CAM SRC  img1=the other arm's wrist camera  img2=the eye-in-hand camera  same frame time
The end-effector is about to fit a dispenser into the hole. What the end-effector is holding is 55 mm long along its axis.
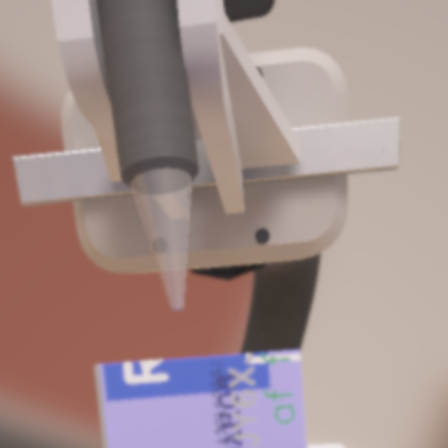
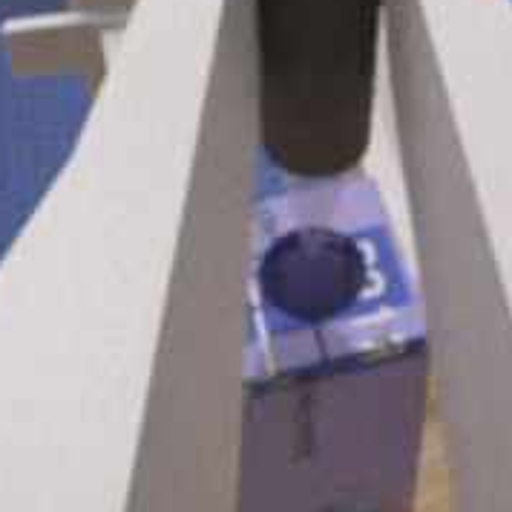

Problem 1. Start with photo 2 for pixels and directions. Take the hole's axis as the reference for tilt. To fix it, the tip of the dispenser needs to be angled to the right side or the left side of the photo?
It needs to be angled to the right side.

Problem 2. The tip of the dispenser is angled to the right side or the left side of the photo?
It is angled to the left side.

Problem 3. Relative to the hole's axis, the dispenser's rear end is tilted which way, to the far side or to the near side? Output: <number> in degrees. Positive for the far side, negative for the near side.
0

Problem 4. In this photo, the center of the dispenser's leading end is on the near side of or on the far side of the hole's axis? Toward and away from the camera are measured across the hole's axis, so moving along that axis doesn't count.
Near side
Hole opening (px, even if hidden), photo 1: x=180, y=367
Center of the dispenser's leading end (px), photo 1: x=177, y=309
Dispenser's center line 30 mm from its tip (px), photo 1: x=148, y=87
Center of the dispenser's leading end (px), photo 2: x=312, y=247
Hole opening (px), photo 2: x=313, y=271
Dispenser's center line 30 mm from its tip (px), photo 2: x=317, y=50
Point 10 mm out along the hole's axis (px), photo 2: x=311, y=219
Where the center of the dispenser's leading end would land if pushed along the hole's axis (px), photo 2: x=314, y=291
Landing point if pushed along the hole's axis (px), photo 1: x=183, y=369

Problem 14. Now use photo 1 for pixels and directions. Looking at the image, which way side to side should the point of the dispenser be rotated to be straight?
Left

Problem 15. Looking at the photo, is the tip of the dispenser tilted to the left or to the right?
To the right.
